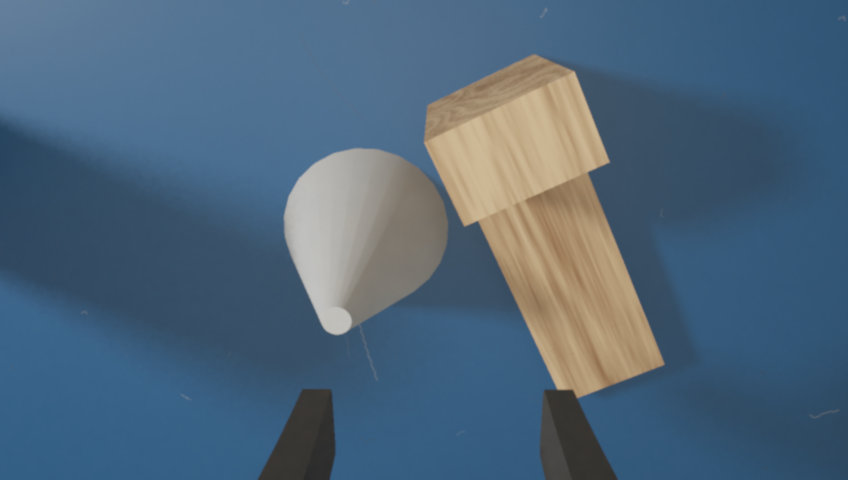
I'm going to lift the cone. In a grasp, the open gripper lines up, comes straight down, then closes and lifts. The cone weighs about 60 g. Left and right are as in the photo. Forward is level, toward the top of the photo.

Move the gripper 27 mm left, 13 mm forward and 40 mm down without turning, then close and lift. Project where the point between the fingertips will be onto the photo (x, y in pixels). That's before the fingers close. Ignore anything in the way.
[337, 289]

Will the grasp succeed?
Yes.

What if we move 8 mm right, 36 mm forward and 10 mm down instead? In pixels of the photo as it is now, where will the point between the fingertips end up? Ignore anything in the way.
[477, 252]

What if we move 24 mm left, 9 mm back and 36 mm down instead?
[352, 368]

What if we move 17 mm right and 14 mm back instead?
[510, 473]
